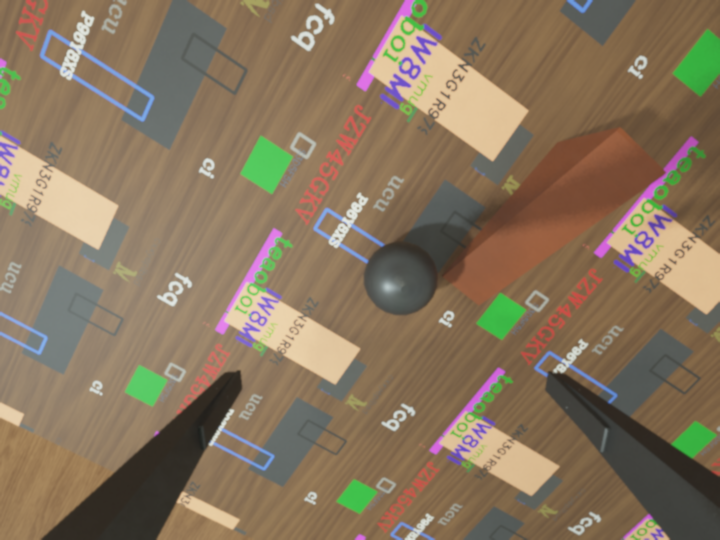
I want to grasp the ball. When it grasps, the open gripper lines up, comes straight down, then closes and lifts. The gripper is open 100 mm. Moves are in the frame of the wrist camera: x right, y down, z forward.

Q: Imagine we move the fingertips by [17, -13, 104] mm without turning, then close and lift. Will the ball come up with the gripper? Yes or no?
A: No

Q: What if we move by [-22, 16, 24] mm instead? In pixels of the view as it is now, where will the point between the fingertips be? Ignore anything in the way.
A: [333, 399]

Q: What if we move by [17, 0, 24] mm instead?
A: [429, 359]
